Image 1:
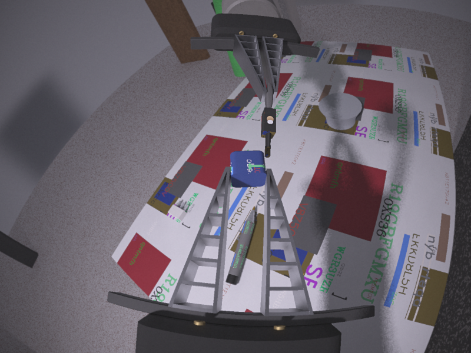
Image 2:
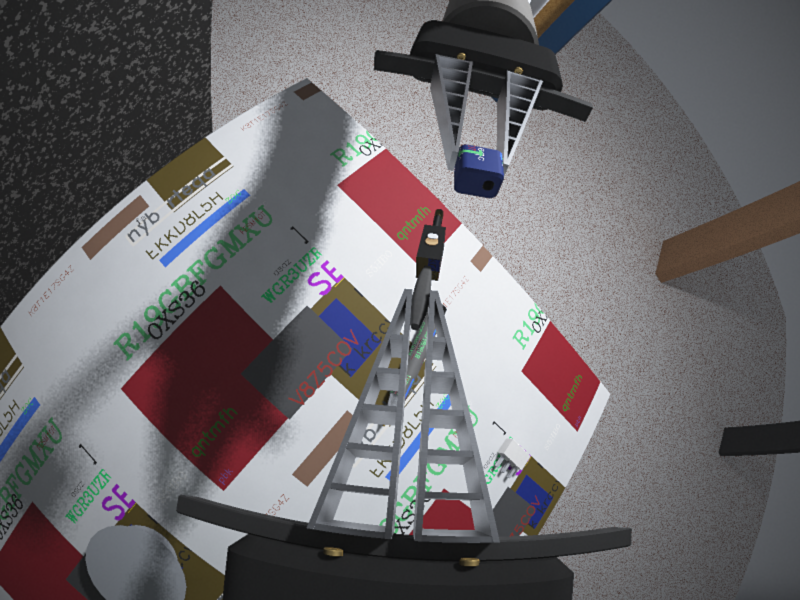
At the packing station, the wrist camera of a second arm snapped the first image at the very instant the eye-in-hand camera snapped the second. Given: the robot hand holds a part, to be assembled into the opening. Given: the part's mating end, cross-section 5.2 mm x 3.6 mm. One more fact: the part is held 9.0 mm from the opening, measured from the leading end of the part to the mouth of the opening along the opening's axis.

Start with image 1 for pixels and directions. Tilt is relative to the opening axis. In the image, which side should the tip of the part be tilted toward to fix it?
Right
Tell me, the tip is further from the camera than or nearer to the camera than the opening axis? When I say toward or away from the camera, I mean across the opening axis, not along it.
further
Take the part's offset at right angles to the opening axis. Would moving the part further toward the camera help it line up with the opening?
Yes
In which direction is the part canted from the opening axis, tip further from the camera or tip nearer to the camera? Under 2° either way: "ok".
further
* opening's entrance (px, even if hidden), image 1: (240, 156)
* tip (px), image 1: (267, 156)
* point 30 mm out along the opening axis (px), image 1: (238, 121)
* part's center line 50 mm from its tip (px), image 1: (268, 96)
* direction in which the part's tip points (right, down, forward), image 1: [-0.08, 0.96, -0.26]
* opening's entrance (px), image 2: (488, 185)
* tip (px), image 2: (439, 213)
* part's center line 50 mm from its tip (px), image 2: (421, 297)
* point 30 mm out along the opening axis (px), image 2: (490, 242)
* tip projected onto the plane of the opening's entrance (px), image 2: (440, 198)
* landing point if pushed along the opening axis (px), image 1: (268, 167)
